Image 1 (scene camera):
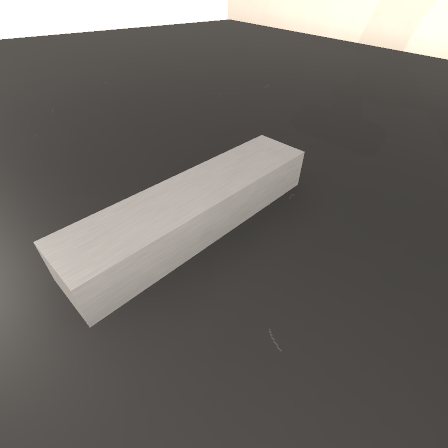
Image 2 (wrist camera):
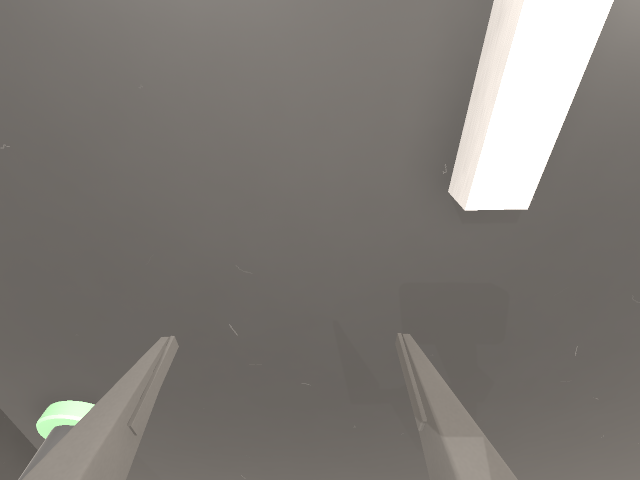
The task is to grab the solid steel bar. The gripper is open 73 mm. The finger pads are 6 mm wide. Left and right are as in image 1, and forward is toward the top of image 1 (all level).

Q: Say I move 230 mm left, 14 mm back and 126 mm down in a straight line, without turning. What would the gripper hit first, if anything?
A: The solid steel bar
